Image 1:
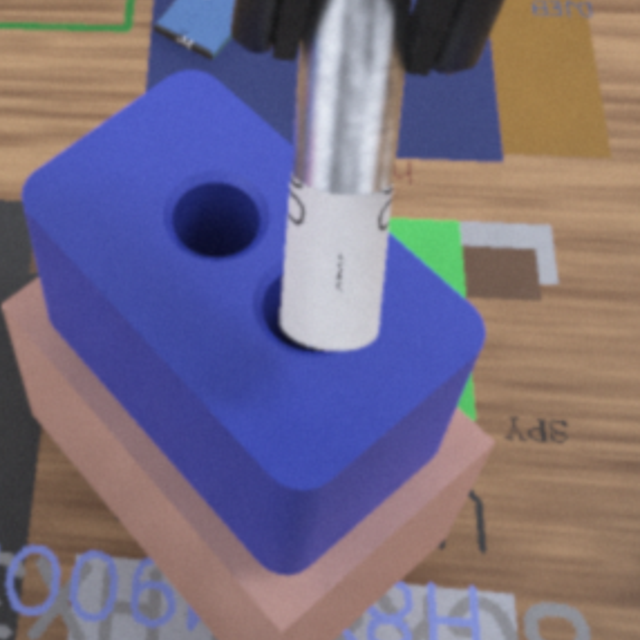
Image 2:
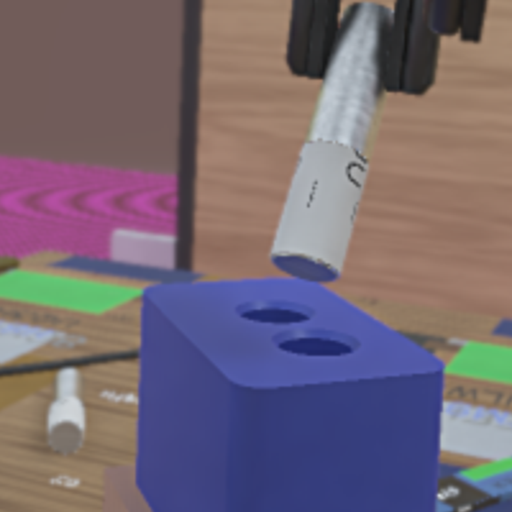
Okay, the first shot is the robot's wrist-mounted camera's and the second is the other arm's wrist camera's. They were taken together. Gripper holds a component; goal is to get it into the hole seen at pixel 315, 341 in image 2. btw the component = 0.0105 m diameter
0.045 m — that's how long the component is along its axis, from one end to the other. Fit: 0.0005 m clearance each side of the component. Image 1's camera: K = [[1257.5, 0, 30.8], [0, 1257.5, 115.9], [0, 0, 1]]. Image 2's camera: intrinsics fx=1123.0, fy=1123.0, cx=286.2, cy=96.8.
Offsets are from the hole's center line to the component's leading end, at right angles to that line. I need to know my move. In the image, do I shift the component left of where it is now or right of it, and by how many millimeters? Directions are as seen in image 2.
Right of it, 2.3 mm

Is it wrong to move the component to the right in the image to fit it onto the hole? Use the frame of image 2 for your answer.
No

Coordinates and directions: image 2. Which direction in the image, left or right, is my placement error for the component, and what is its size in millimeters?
Left, 2.3 mm

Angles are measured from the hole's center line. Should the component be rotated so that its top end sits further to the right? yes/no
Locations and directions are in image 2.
no

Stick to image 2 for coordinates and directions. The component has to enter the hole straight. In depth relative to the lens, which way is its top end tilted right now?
Away from the lens

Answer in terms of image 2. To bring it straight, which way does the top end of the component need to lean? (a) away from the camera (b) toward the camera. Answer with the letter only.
b

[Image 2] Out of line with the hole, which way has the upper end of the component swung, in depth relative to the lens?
Away from the lens

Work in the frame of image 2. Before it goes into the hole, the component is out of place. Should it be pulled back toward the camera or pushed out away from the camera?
Pushed out

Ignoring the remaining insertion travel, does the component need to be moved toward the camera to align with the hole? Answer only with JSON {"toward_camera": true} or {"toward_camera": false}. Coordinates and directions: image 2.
{"toward_camera": false}
